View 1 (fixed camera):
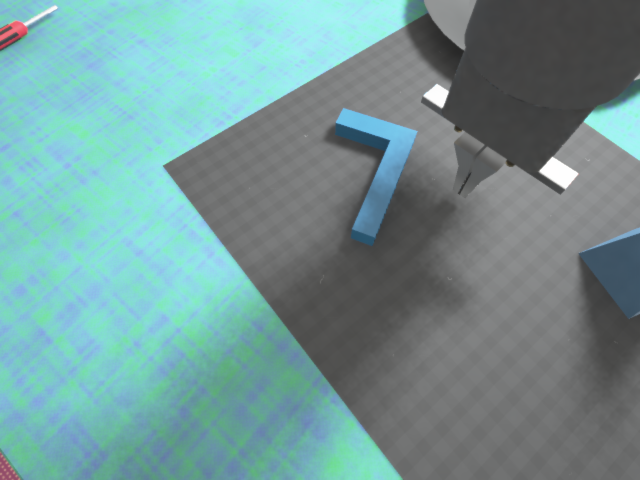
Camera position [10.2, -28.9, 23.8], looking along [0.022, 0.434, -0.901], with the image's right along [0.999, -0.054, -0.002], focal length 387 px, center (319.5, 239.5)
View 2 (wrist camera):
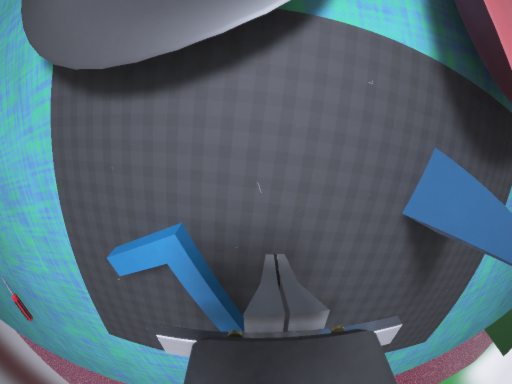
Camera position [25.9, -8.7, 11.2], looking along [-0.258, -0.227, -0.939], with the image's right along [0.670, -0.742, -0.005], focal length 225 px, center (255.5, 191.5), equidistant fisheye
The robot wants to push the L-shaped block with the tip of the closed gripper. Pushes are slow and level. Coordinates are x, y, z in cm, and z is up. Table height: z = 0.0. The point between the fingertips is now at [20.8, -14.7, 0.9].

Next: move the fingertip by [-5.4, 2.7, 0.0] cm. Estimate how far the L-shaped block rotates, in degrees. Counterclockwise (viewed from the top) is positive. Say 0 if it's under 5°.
0
